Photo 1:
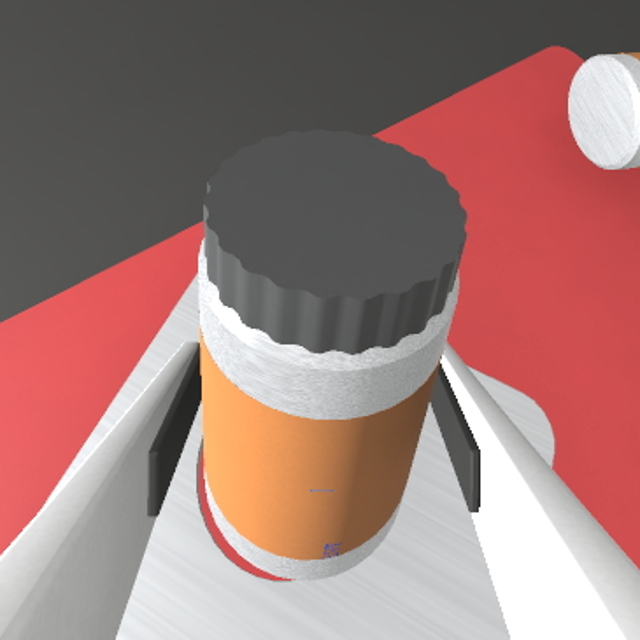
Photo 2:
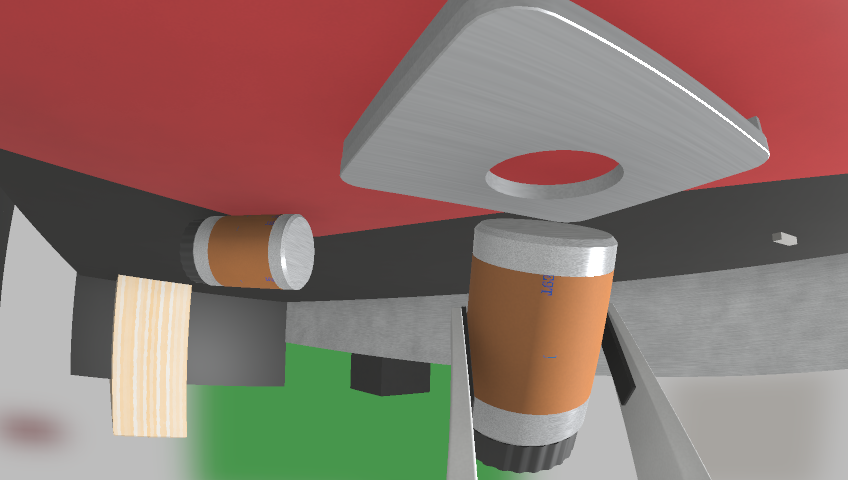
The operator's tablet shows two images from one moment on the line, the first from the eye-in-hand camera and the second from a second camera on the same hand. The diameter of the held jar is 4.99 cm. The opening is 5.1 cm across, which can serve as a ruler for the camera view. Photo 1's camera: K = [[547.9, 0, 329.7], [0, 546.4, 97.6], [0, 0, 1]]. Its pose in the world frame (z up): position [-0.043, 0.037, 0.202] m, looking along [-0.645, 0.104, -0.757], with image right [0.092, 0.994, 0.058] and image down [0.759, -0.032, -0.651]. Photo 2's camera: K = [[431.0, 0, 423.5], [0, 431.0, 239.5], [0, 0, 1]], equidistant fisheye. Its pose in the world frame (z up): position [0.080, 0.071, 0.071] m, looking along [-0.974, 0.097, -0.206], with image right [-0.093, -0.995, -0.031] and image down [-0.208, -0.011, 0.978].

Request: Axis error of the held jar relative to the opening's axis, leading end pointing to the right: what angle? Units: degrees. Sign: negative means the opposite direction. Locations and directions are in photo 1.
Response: -2
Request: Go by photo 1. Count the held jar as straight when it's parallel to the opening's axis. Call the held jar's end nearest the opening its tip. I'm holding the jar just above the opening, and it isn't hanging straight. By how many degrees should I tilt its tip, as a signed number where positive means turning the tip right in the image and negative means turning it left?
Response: 2°
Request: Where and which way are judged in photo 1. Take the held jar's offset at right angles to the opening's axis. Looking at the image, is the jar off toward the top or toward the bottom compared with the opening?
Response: It's off toward the bottom of the image.
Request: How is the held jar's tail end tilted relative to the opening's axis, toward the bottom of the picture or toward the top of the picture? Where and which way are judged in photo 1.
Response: up
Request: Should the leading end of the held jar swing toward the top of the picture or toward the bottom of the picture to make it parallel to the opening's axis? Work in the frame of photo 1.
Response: up
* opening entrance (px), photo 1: (287, 461)
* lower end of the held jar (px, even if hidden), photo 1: (305, 462)
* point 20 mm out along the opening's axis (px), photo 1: (287, 450)
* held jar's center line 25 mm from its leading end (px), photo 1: (312, 400)
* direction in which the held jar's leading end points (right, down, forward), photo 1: [-0.09, 0.88, 0.46]
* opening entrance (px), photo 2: (554, 178)
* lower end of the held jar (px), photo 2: (547, 227)
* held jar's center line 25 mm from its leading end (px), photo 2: (538, 297)
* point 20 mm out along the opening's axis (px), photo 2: (557, 232)
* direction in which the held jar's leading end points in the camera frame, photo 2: [0.06, -0.98, -0.17]
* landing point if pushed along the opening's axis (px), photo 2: (544, 175)
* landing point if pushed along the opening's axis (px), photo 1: (303, 472)
